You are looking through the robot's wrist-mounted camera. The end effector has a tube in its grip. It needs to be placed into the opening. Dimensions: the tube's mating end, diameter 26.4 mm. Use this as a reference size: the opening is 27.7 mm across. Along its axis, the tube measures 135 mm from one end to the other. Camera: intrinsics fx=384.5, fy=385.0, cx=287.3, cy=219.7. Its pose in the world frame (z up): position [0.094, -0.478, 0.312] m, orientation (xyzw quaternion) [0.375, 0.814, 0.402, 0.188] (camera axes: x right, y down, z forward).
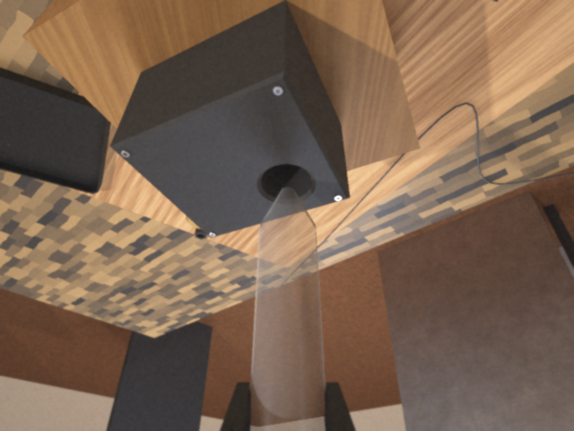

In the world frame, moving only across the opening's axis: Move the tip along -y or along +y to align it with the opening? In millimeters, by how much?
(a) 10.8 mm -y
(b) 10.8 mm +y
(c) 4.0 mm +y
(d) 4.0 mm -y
c

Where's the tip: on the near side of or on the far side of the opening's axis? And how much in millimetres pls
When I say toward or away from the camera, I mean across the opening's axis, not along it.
near side, 7.2 mm

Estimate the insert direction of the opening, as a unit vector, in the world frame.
[0.00, 0.00, -1.00]

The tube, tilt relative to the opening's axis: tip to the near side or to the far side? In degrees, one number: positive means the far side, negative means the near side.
0

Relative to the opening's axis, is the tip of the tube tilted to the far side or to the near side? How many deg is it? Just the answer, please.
0 degrees

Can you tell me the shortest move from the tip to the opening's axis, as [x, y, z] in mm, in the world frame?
[6.0, 4.0, 0.0]

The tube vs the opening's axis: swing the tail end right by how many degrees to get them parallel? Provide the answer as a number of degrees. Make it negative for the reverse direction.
0

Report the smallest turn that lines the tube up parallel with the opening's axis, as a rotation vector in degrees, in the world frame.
[0, 0, 0]
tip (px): [287, 191]
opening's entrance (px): [286, 185]
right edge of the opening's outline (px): [312, 185]
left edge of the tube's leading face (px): [281, 191]
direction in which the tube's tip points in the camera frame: [0.00, -0.79, 0.61]
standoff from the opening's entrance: 10.7 mm
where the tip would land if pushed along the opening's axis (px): [287, 175]
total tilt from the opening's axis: 1 degree
